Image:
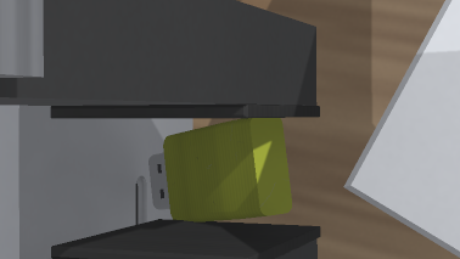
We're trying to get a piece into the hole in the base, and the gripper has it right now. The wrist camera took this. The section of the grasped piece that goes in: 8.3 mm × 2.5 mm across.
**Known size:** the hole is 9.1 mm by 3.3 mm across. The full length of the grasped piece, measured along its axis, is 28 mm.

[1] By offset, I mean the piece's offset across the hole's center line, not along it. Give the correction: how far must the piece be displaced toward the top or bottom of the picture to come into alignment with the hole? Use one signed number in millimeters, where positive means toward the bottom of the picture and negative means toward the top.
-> +3.6 mm
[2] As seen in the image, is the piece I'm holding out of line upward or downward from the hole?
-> upward
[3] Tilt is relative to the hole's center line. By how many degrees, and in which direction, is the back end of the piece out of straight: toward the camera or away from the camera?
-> 32°, toward the camera
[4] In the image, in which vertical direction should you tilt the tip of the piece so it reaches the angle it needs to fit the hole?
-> Up
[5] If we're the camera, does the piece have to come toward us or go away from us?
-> away from us
